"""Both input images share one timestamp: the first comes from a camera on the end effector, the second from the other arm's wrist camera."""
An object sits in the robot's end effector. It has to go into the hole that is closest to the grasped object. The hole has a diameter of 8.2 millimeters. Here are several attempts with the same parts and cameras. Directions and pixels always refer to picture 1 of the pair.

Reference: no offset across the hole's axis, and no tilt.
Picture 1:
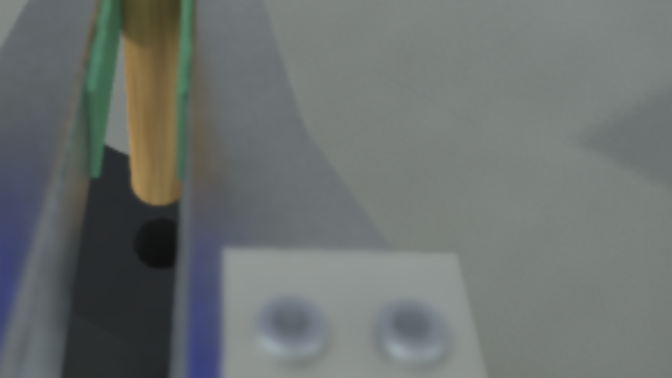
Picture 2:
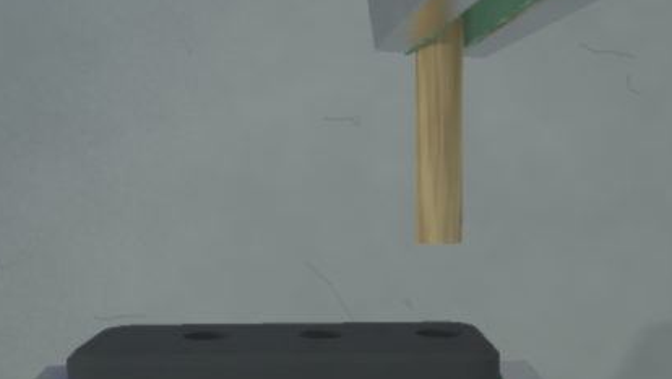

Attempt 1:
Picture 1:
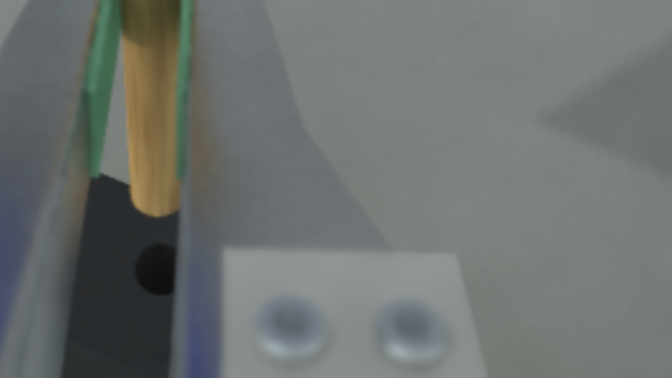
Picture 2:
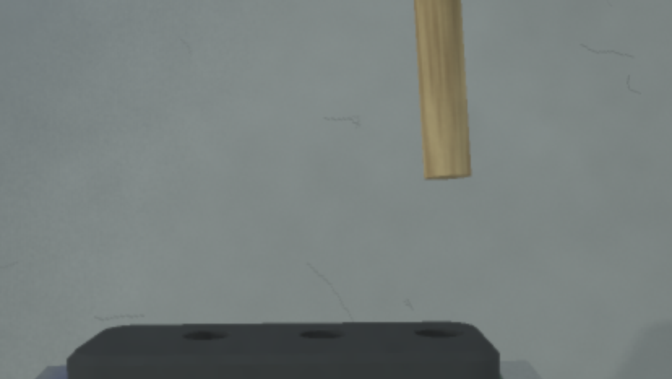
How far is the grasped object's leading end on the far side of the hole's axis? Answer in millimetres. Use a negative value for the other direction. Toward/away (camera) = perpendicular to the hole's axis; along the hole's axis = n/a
-2.5
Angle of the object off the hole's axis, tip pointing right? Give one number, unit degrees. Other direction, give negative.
0
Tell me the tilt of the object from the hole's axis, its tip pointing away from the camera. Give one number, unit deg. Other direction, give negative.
-6

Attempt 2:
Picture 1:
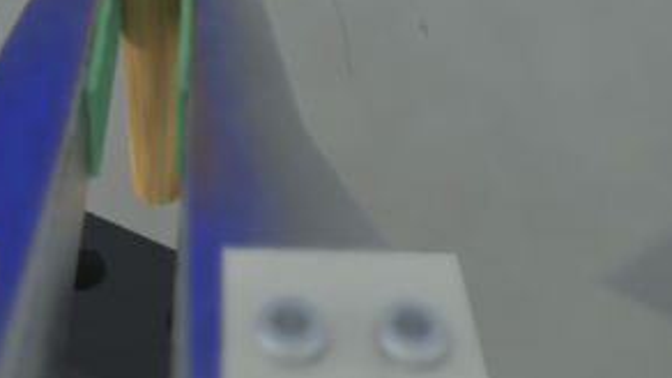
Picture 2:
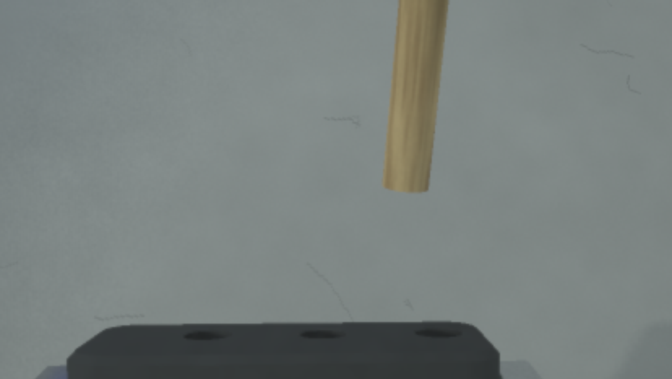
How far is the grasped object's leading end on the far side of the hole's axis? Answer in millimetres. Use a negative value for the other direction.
+2.2
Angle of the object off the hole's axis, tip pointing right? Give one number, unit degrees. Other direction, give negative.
+1
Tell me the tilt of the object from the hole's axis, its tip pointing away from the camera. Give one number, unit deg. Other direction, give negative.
+12
